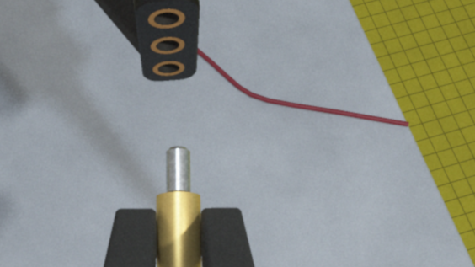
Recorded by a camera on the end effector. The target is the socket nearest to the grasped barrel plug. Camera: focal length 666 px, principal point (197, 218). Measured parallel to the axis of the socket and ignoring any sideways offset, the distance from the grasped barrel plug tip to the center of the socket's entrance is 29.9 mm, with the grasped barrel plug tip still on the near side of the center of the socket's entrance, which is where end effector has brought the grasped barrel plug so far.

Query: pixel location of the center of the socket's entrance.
(166, 18)
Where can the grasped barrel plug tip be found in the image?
(178, 148)
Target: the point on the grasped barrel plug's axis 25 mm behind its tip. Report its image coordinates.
(179, 258)
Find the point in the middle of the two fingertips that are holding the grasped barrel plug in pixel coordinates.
(178, 230)
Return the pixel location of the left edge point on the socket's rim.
(153, 19)
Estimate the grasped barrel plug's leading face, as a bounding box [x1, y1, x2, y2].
[169, 146, 186, 150]
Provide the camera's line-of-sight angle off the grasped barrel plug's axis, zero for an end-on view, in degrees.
74°
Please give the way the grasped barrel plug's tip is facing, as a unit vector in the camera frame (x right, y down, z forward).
[-0.01, -0.99, 0.17]
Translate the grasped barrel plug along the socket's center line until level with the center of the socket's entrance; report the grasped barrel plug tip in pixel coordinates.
(167, 27)
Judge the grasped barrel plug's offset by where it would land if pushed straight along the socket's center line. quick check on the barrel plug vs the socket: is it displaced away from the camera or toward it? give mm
away from the camera, 4.2 mm
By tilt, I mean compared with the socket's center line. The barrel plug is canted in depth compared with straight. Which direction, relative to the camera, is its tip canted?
Toward the camera
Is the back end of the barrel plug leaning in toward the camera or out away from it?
away
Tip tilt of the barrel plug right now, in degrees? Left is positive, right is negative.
-4°
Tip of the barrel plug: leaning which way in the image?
Right
